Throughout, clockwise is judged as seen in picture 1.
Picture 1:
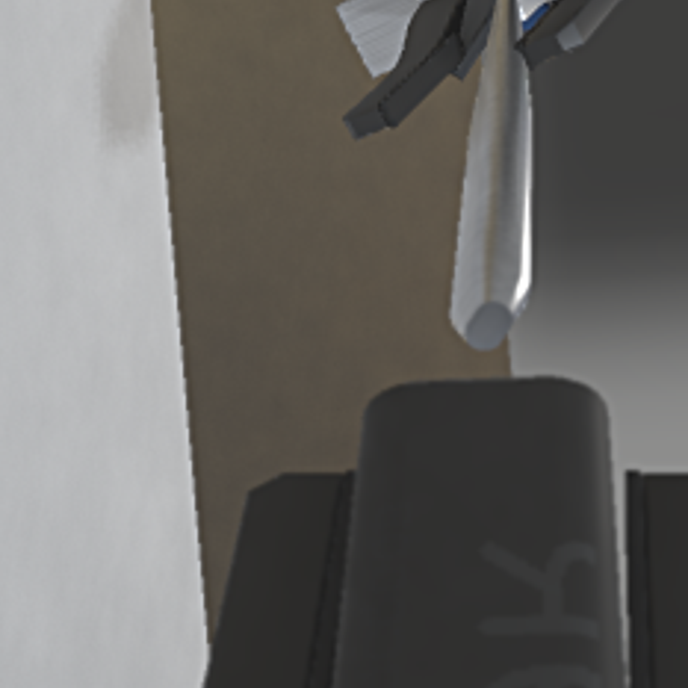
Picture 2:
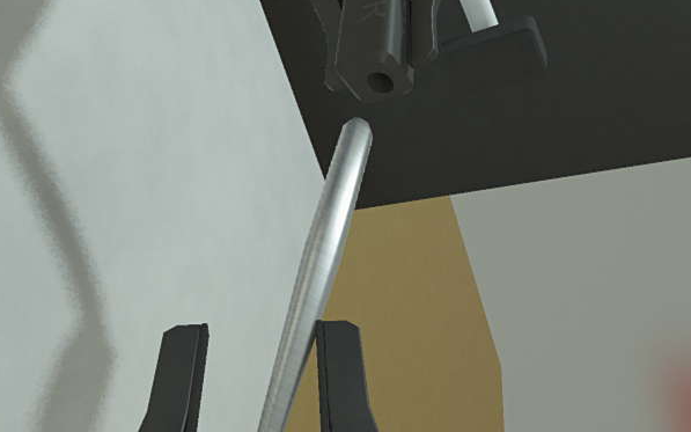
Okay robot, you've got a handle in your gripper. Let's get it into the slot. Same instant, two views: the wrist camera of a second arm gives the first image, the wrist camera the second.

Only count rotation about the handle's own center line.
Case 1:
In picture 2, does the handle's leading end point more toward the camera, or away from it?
away
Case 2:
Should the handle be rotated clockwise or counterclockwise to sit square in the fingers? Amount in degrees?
clockwise, 27.7°
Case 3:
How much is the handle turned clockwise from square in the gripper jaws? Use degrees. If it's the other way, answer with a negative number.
-27.7
